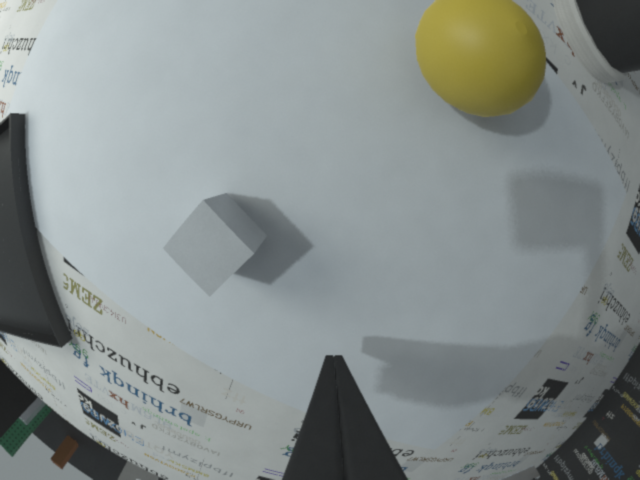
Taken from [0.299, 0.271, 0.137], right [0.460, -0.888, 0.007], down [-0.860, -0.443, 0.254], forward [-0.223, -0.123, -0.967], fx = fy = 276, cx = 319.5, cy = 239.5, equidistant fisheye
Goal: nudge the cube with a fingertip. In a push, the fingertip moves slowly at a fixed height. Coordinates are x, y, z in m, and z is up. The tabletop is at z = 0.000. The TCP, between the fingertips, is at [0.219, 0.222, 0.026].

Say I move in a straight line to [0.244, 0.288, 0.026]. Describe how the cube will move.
It slides along with almost no turn.

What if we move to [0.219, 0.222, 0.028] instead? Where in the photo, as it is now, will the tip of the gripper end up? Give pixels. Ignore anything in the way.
[333, 364]
